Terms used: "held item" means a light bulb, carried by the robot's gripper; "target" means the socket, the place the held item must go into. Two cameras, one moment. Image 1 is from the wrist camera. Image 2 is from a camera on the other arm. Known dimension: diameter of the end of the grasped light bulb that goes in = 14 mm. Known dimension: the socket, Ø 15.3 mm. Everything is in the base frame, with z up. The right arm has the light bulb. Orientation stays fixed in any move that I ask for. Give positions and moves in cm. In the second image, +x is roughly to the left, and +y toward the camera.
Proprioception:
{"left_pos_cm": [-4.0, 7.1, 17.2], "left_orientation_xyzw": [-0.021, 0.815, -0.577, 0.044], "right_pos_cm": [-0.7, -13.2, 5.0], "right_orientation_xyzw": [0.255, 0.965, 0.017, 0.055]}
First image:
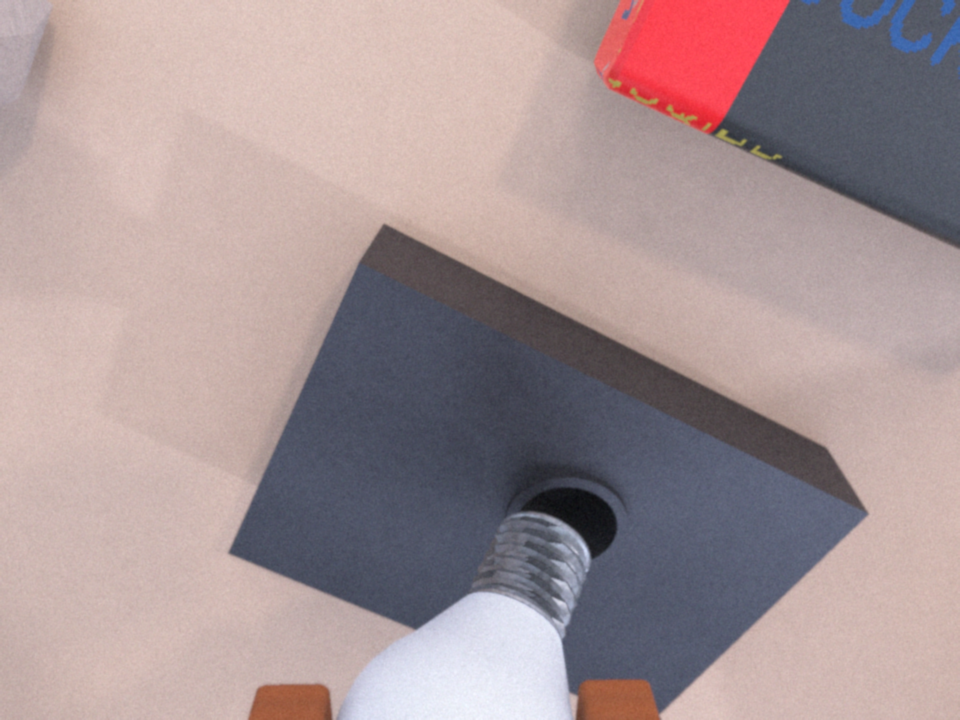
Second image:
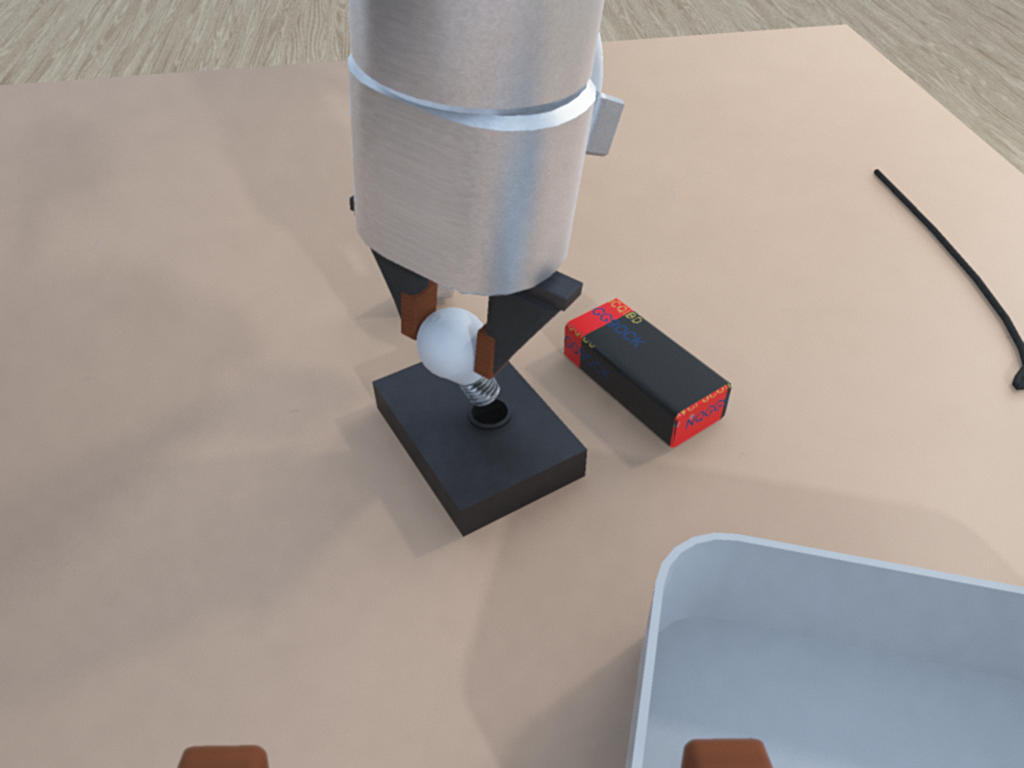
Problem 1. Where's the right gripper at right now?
[-0.7, -13.2, 5.0]
